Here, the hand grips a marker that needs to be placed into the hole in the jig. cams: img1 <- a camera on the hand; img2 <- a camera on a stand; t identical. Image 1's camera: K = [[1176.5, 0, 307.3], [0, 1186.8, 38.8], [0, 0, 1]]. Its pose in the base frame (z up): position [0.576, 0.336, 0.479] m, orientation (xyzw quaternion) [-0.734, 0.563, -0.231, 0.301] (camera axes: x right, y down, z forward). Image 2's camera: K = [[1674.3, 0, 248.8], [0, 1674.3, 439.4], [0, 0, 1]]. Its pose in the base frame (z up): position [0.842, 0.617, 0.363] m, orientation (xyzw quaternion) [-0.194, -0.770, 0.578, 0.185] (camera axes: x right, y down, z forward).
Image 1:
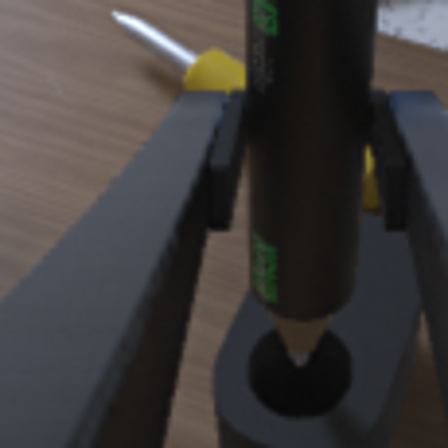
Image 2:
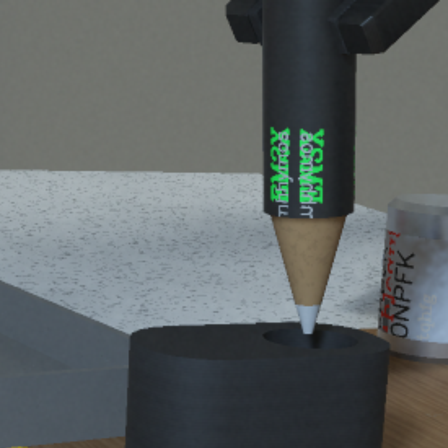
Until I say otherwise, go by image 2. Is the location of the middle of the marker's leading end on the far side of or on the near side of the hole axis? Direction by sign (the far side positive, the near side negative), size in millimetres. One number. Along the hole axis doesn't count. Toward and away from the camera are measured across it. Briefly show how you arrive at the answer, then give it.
Image 2: bottom at [308, 333], hole at [310, 338]
Image 1: bottom at [299, 361], hole at [300, 369]
Let g be the gap along the axis, d the offset away from image 2's camera, and s the offset to the right in image 2
s ≈ -0.5 mm
In image 2 it looks 1.0 mm out along the axis: 0.98 g + 0.2 d = 1.0
In image 1 it looks 1.2 mm out along the axis: 0.49 g - 0.66 d - 0.57 s = 1.2
Solving: g = 1.1 mm, d = -0.5 mm
=> -0.5
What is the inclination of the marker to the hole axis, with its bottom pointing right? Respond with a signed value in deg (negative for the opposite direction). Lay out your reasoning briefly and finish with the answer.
Bottom at [308, 333]
50 mm back along its center line: [309, 57]
If it were straight, that would be at [327, 57]
The difference has a component of 18.4 px left
At about 5.64 px/mm, that's 18.4 / 5.64 = 3.3 mm
Its rear end leans asin(3.3 / 50) = 4° that way, so its bottom points right
=> 4
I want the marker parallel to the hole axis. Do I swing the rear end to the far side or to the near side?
far side
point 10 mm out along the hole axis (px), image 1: [299, 337]
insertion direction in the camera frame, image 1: [0.00, 0.70, 0.71]
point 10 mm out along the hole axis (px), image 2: [314, 285]
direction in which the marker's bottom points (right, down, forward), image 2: [0.01, 0.95, 0.30]
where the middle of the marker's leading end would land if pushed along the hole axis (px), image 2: [307, 339]
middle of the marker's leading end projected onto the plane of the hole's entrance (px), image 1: [300, 364]
